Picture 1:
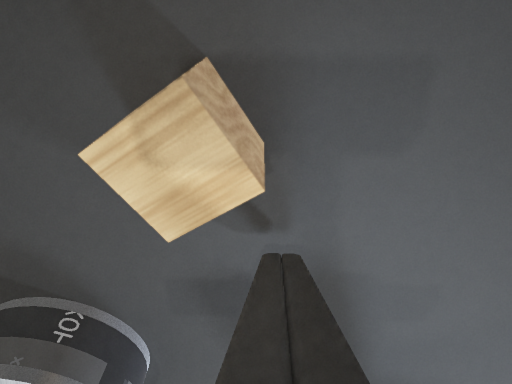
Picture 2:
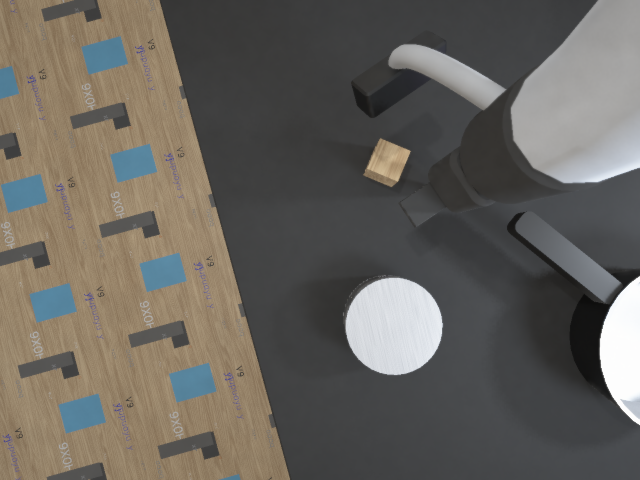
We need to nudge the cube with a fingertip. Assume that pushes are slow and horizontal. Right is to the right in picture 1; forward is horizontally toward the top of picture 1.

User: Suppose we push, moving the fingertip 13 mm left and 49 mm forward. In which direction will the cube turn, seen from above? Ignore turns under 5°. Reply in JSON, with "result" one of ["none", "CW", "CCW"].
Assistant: {"result": "CCW"}

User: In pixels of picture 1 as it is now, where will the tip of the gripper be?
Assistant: [243, 133]

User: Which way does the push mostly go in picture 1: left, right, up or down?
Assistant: up
